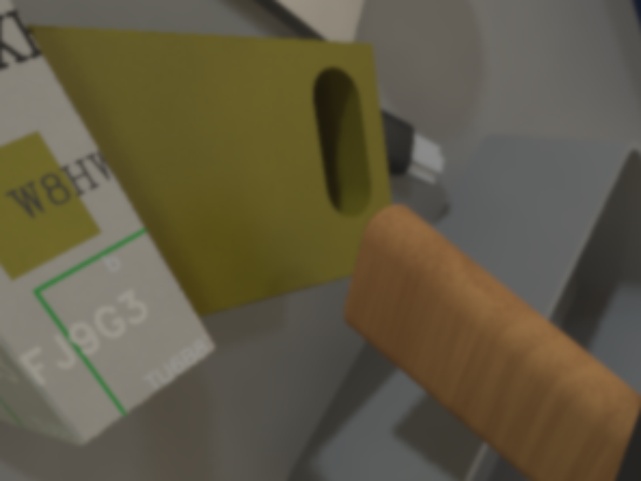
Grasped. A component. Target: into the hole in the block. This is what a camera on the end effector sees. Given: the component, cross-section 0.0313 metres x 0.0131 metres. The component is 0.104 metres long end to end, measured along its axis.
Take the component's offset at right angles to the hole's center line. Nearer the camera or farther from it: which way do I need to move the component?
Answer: Farther from it.
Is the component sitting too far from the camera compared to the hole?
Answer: No
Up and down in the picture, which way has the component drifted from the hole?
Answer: Down
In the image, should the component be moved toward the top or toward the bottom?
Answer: Top
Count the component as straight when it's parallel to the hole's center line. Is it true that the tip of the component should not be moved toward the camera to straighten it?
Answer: Yes
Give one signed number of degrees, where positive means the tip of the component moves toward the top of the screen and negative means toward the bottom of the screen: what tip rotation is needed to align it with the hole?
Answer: -29
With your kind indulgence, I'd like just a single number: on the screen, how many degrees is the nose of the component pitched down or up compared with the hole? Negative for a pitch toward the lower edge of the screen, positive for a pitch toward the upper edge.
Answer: +29°
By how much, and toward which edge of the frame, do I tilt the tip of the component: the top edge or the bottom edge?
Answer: 29° toward the bottom edge
